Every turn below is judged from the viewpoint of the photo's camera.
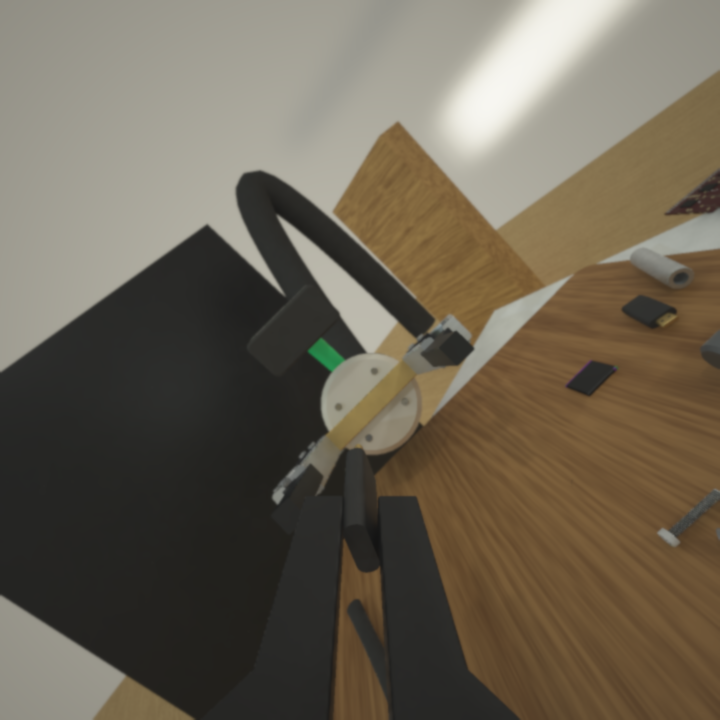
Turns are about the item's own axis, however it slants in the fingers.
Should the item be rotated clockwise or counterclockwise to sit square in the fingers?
Clockwise
